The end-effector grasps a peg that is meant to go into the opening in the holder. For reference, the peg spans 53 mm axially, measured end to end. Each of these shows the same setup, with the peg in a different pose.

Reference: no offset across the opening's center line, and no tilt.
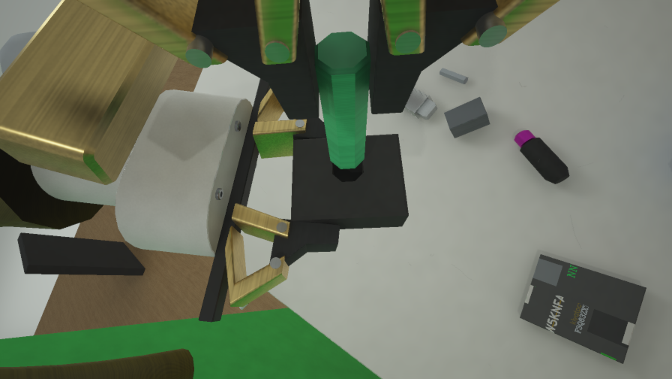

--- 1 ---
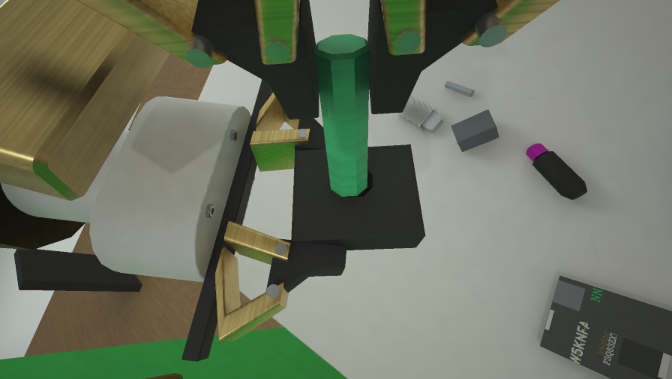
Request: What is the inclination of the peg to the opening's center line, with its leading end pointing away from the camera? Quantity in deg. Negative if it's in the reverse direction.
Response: -17

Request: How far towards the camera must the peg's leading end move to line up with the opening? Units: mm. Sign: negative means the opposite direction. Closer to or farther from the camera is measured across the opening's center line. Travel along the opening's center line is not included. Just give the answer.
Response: -3.2

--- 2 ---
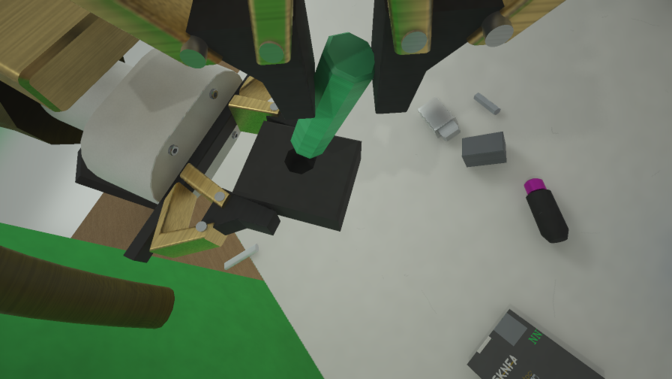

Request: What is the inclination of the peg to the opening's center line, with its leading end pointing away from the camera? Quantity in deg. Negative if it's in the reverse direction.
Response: 13

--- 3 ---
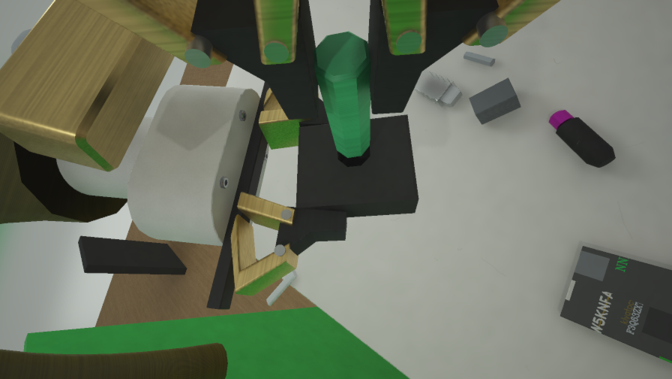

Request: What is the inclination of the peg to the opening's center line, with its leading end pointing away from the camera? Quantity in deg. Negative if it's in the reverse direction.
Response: 8

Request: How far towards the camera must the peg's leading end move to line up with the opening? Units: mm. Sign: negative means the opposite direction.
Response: 1.5

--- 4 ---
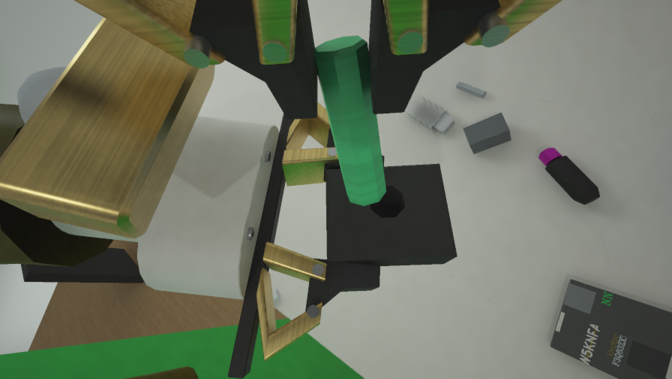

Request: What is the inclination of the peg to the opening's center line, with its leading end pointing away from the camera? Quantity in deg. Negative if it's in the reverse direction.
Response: -24

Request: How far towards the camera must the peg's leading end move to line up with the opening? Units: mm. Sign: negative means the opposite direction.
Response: -3.9

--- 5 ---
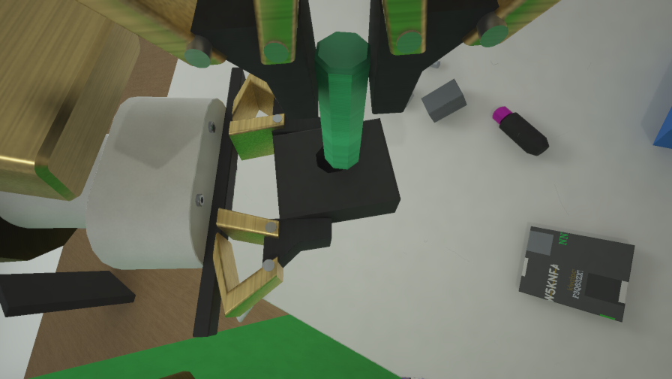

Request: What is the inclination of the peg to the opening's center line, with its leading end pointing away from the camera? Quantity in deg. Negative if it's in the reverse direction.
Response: 0

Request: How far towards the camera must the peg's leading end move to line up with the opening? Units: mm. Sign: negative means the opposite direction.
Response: -2.1
